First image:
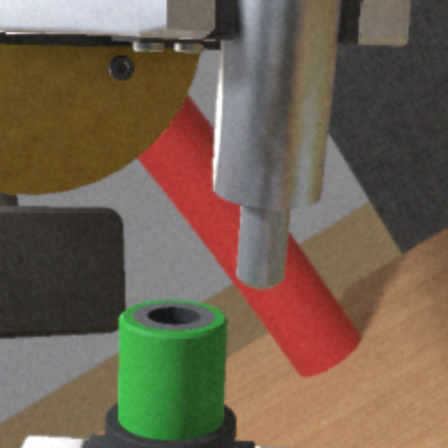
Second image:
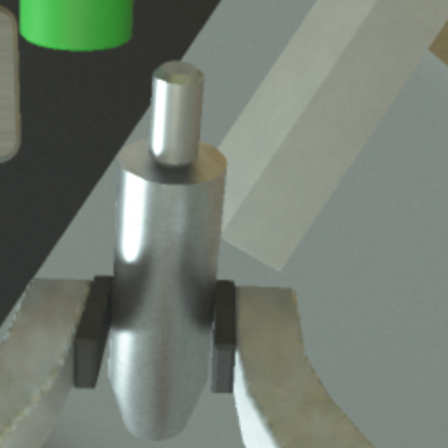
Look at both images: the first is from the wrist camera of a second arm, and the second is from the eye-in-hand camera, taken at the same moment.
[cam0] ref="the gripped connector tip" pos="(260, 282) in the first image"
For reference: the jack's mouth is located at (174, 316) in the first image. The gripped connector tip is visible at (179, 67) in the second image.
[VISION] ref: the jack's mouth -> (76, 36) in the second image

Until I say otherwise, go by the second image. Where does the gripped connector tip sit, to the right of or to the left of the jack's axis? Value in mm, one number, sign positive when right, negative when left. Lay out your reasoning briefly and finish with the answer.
Leading end at (179, 67), jack at (76, 36)
Gap along the axis ≈ 2.1 mm
Pushed straight in, it lands at (180, 48)
Its miss has a component of 104.0 px right
Scale that way ≈ 9.44 px/mm
Offset = 104.0 / 9.44 = 11.0 mm
So: +11.0
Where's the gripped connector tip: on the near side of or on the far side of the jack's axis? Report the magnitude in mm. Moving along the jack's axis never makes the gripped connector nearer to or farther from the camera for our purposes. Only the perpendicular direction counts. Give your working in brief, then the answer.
The second image: leading end at (179, 67), jack at (76, 36)
The first image: leading end at (260, 282), jack at (174, 316)
Let g be the gap along the axis, d the offset away from the second image's camera, and s the offset to the right in the second image
s ≈ 11.0 mm
In the second image it looks 3.0 mm out along the axis: 0.97 g - 0.26 d + 0.01 s = 3.0
In the first image it looks 9.7 mm across the axis (right is positive): 0.29 d + 0.96 s = 9.7
Solving: g = 2.2 mm, d = -3.0 mm
So: 3.0 mm to the near side
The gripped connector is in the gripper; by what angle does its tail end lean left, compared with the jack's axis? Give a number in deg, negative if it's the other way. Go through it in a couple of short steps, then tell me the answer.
Leading end at (179, 67)
30 mm back along its center line: (163, 303)
If it were straight, that would be at (166, 316)
The difference has a component of 2.4 px left
At about 8.59 px/mm, that's 2.4 / 8.59 = 0.3 mm
Its tail end leans asin(0.3 / 30) = 1° that way, so its leading end points right
So: +1
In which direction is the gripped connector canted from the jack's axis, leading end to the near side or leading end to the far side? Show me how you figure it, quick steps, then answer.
Leading end at (179, 67)
30 mm back along its center line: (163, 303)
If it were straight, that would be at (166, 316)
The difference has a component of 11.6 px to the far side
At about 4.28 px/mm, that's 11.6 / 4.28 = 2.7 mm
Its tail end leans asin(2.7 / 30) = 5° that way, so its leading end points to the near side
So: Near side
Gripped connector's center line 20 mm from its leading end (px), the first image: (273, 111)
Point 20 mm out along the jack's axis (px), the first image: (179, 133)
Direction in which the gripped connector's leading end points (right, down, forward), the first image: [-0.08, 0.92, 0.39]
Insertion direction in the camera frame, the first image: [-0.06, 0.95, 0.31]
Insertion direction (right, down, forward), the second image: [0.08, -0.95, -0.30]
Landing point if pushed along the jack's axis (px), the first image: (259, 300)
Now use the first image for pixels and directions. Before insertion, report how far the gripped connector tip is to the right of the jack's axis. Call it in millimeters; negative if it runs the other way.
+9.4
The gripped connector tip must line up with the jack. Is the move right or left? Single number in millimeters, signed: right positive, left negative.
-9.4
